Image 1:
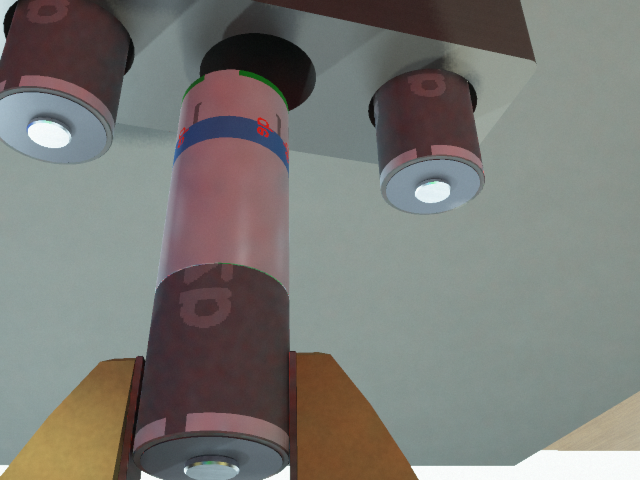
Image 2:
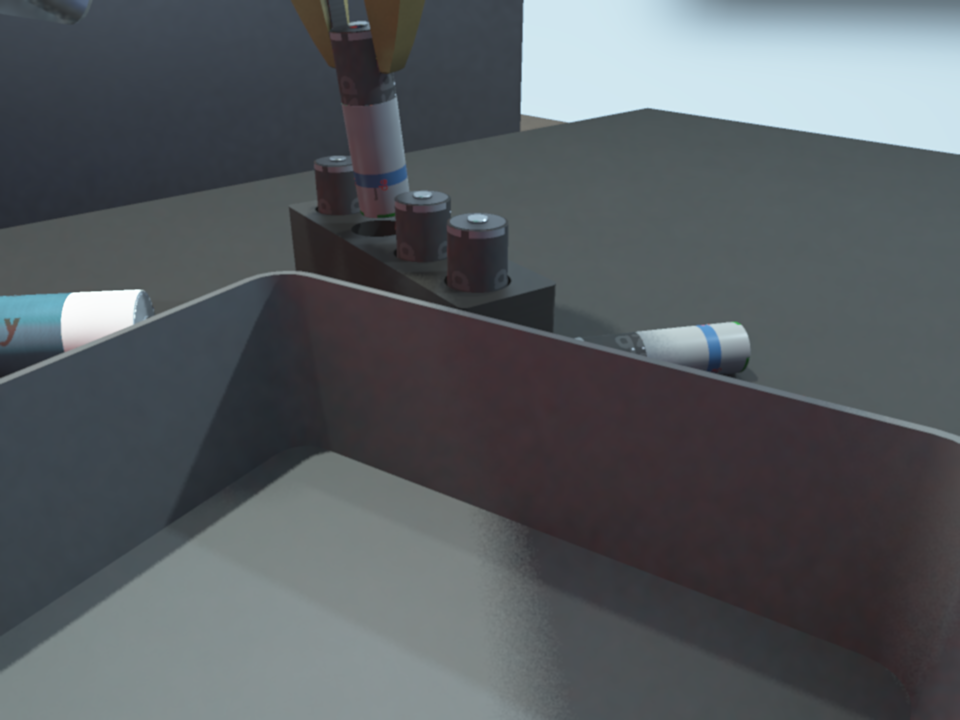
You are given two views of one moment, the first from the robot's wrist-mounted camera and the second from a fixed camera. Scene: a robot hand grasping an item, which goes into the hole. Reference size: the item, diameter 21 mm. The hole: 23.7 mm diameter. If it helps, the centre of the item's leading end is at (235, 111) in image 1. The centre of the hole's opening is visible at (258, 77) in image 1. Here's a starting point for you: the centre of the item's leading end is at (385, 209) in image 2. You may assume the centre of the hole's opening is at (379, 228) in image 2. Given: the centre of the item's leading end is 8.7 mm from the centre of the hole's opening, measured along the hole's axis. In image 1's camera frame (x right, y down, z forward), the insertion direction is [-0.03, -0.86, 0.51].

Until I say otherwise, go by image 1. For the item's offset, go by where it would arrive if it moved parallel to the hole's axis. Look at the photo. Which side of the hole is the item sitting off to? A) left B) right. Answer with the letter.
A
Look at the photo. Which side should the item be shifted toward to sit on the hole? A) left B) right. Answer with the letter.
B
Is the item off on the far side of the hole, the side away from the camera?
Yes
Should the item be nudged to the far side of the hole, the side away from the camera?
No
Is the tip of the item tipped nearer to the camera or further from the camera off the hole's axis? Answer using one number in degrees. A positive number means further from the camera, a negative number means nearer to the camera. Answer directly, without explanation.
7
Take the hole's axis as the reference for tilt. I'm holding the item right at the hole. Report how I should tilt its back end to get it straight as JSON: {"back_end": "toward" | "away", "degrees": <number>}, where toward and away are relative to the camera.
{"back_end": "away", "degrees": 7}
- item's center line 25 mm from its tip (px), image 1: (229, 207)
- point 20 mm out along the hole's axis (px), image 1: (255, 155)
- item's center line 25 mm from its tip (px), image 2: (376, 149)
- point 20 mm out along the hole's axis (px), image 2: (376, 180)
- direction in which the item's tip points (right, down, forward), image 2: [0.08, 0.85, 0.53]
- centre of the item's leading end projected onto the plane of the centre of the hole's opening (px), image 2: (387, 230)
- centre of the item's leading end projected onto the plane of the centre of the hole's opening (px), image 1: (237, 78)
